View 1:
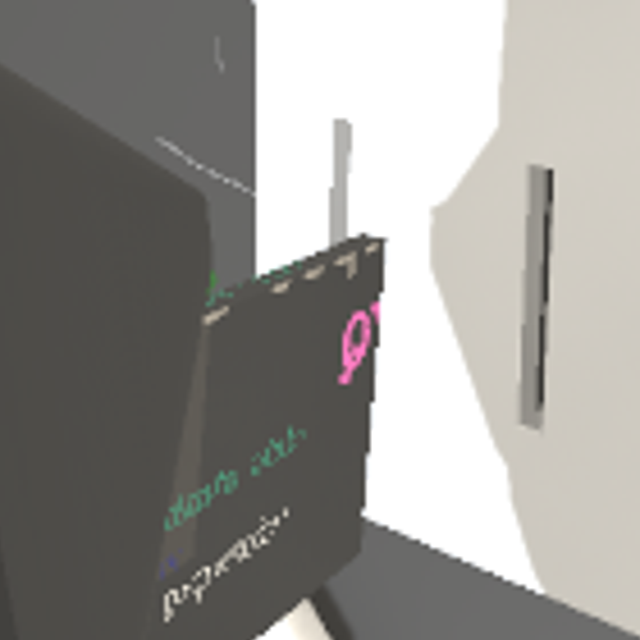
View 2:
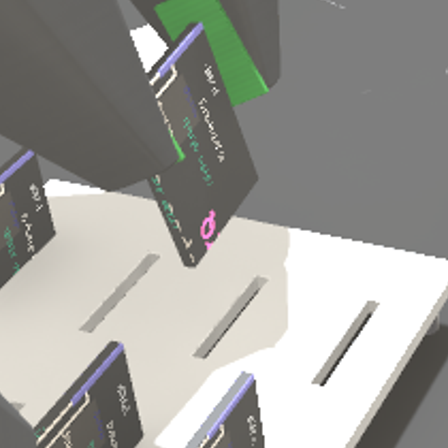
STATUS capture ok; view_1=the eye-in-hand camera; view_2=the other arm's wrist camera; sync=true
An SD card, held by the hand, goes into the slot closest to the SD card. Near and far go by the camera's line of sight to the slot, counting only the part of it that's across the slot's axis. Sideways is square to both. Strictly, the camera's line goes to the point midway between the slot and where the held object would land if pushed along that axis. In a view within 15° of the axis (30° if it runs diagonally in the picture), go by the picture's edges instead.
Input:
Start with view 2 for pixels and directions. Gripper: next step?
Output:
Tilt the SD card's rear end 10.3° right, pivoting on its leading end. Move the SD card 1.1 mm left and 0.8 mm away from the camera. Then slide it straight in.
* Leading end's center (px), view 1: (363, 393)
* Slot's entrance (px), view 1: (533, 301)
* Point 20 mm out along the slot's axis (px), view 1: (381, 396)
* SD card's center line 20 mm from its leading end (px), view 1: (173, 512)
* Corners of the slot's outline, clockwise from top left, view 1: (527, 165), (551, 171), (540, 433), (516, 424)
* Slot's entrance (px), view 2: (231, 315)
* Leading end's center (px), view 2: (223, 222)
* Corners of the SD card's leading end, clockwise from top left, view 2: (248, 179), (259, 179), (195, 268), (184, 267)
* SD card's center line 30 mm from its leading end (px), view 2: (164, 73)
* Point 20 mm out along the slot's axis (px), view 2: (216, 223)
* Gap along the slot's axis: 20.5 mm
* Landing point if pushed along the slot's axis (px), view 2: (238, 316)
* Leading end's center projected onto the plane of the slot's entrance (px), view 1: (521, 297)
